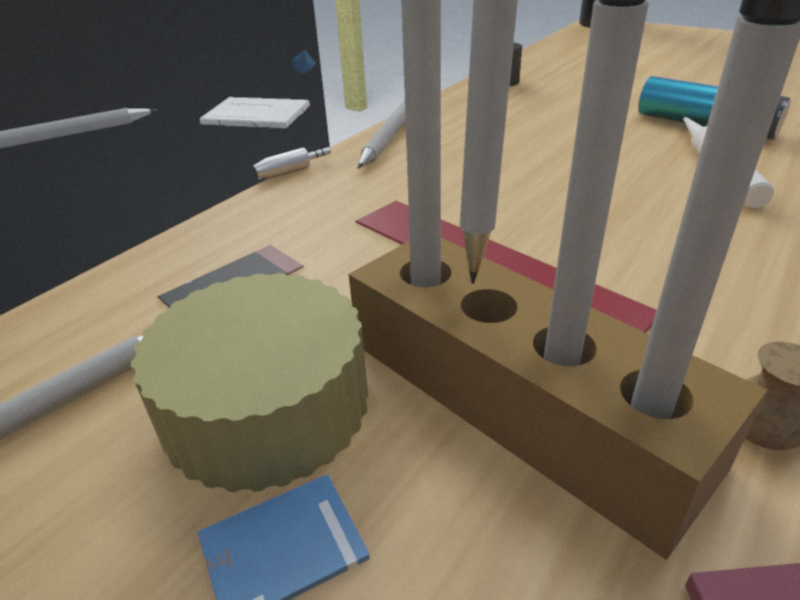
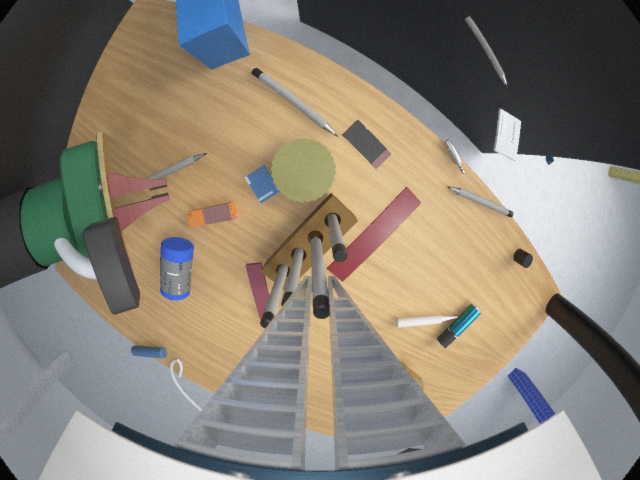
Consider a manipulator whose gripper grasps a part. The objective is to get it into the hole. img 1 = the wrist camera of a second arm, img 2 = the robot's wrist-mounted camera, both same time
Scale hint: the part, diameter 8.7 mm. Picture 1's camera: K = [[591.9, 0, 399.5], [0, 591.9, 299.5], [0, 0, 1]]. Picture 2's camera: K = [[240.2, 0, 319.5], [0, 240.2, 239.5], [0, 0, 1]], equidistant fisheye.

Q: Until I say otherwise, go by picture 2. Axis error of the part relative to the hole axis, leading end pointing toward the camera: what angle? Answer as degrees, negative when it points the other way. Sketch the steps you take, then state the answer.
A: If it were straight, the part would be seen about 17° from end-on
It's seen about 19° from end-on
Its tail end leans 19 - 17 = 2° away from the camera, so its leading end points toward the camera
So: 2
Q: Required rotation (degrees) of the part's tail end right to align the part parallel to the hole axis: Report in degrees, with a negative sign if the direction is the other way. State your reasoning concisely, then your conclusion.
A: Leading end at (315, 235)
50 mm back along its center line: (317, 259)
If it were straight, that would be at (313, 256)
The difference has a component of 3.5 px right
At about 1.43 px/mm, that's 3.5 / 1.43 = 2.4 mm
Its tail end leans asin(2.4 / 50) = 3° that way, so its leading end points left
So: -3
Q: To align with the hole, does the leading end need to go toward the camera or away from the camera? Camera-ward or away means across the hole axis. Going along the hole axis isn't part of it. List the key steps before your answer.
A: Picture 2: leading end at (315, 235), hole at (315, 238)
Picture 1: leading end at (472, 282), hole at (488, 305)
Let g be the gap along the axis, d the offset away from picture 2's camera, and s the offset to the right in picture 2
s ≈ -0.1 mm
In picture 2 it looks -2.1 mm out along the axis: 0.31 g + 0.95 d = -2.1
In picture 1 it looks 5.5 mm out along the axis: 0.8 g + 0.03 d + 0.6 s = 5.5
Solving: g = 7.1 mm, d = -4.5 mm
So: Away
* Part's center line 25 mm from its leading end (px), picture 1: (480, 192)
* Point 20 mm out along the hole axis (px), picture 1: (493, 240)
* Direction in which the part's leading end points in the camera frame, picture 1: [0.00, 0.83, 0.56]
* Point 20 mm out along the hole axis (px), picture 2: (314, 245)
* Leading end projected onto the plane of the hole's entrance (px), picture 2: (315, 233)
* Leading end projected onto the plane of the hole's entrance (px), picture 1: (471, 305)
